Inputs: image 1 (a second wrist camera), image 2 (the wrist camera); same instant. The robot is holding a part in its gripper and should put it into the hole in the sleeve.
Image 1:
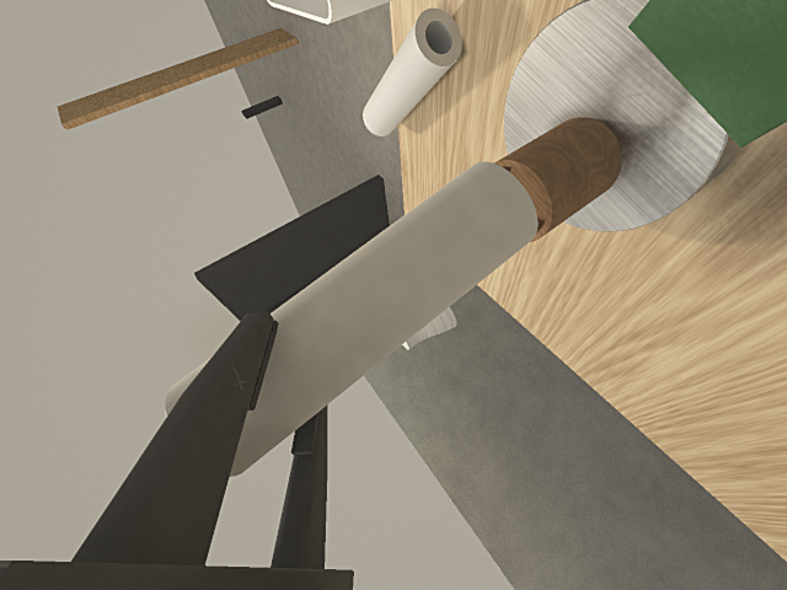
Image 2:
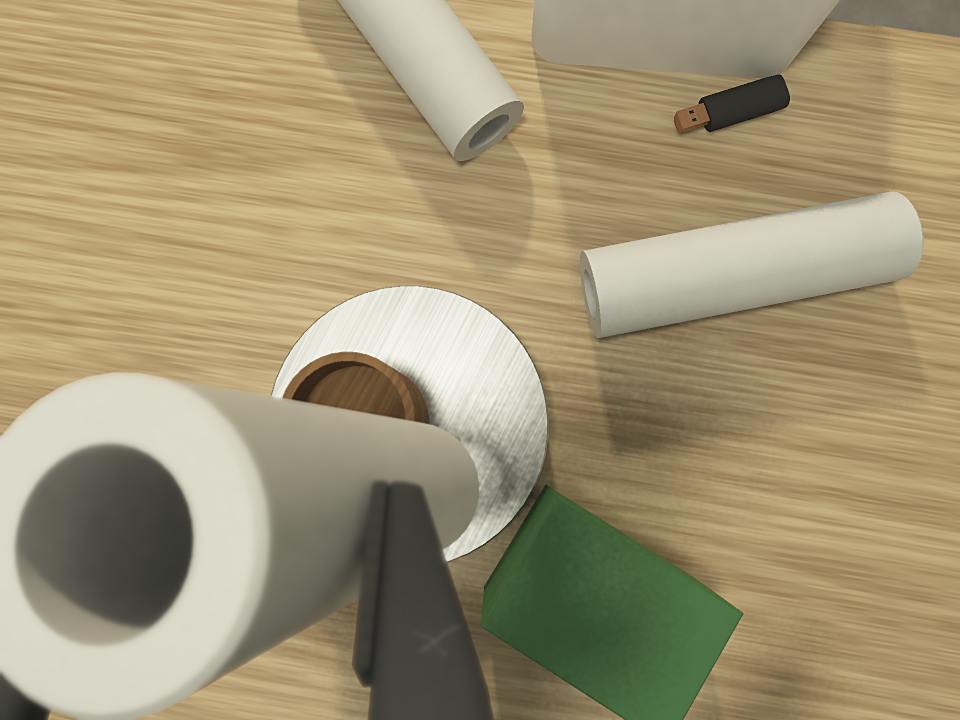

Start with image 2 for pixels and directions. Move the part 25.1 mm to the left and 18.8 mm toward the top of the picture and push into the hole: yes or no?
No. Tilt the part's tail end 8° to the right, pivoting on its tip. Then make that move, and guide it straight in.
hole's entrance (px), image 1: [513, 203]
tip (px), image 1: [498, 205]
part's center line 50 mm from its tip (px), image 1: [391, 288]
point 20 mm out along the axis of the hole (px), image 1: [483, 223]
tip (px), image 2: [414, 488]
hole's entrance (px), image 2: [346, 419]
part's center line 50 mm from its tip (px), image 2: [349, 500]
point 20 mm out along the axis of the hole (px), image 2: [331, 418]
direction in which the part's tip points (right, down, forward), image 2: [0.16, 0.13, 0.98]
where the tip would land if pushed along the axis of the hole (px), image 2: [426, 481]
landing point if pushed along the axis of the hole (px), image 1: [557, 167]

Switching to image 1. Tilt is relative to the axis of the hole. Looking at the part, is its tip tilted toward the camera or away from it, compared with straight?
toward

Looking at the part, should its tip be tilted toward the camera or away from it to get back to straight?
away

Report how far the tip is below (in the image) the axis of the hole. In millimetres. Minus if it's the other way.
-2.5
